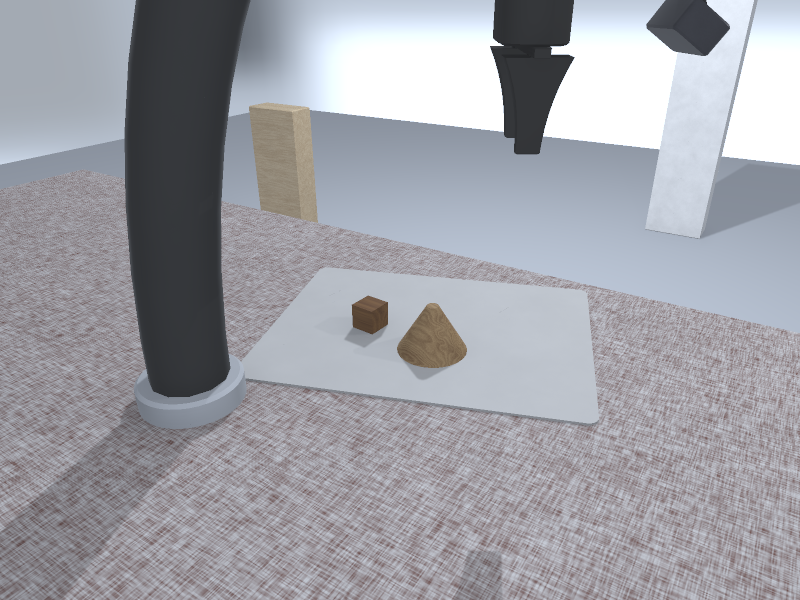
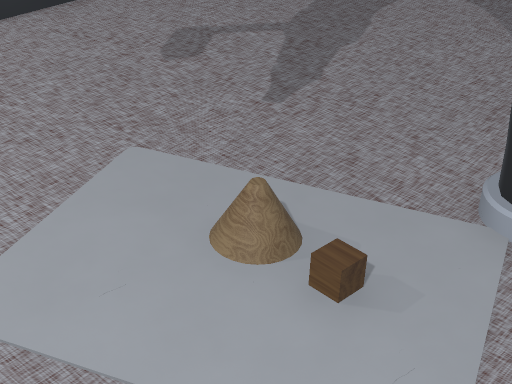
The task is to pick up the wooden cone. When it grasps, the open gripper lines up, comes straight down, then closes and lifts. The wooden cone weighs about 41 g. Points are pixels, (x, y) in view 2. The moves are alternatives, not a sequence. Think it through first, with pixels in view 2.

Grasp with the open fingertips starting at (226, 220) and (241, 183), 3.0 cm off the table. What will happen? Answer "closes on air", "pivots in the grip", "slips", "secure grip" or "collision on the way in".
Way in: clear.
The fingers overlap it by 1.5 cm from their tips.
They meet a corner or a slope.
That's too steep for friction to hold.
Answer: slips

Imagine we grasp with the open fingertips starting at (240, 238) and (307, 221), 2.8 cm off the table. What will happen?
Way in: clear.
Between the pads: nothing. They close 0.7 cm to the side of it.
Answer: The fingers miss it, and close on air.
